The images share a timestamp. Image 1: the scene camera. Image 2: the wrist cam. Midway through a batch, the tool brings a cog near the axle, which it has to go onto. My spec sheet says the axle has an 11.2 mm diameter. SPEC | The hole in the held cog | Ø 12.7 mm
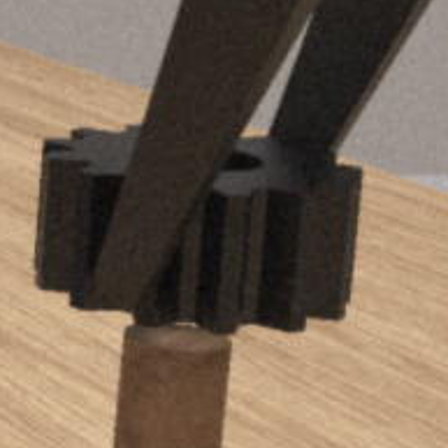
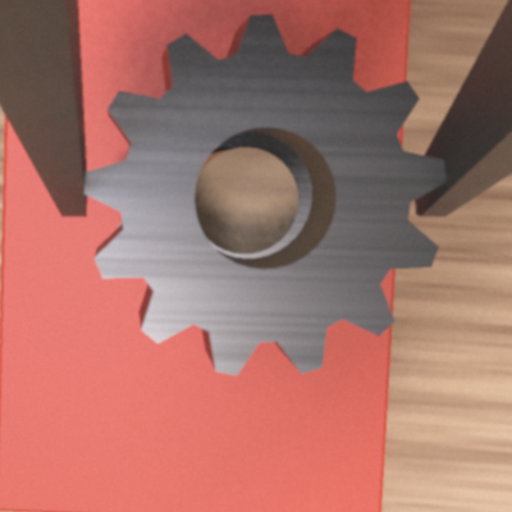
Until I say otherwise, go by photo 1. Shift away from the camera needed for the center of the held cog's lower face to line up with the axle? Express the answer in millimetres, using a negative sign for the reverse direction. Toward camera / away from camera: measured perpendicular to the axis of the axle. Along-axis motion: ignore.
+0.3
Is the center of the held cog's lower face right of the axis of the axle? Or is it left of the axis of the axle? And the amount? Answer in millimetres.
Right, 0.7 mm
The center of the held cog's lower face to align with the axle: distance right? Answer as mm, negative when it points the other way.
-0.7
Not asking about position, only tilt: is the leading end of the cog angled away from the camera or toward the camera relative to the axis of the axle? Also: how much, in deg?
Away, 2°
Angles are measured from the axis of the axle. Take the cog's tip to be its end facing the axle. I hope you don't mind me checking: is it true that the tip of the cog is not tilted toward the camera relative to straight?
Yes
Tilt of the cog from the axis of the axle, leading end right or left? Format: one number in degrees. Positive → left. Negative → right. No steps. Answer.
-1
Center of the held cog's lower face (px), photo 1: (189, 288)
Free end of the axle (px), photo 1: (177, 336)
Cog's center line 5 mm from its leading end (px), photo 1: (193, 241)
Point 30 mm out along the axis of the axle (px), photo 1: (206, 50)
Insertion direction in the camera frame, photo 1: [-0.07, 0.99, 0.14]
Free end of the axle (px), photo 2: (245, 201)
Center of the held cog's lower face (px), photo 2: (248, 195)
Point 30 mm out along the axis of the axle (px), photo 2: (268, 212)
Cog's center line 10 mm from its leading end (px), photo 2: (260, 197)
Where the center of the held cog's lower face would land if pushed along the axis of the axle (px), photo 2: (245, 193)
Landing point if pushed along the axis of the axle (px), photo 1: (184, 338)
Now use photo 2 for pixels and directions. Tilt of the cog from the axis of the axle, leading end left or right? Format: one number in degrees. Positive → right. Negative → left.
-2
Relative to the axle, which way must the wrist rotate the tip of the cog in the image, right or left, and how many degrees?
Right, 2 degrees
